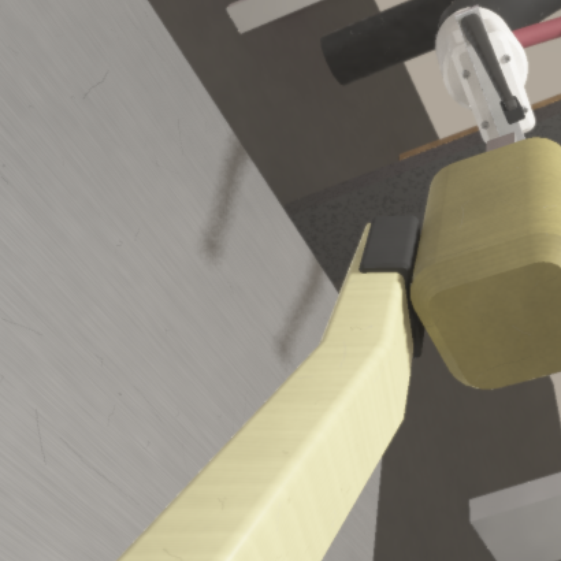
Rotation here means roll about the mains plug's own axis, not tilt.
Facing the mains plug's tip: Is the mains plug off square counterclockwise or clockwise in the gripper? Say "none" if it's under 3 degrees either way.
clockwise
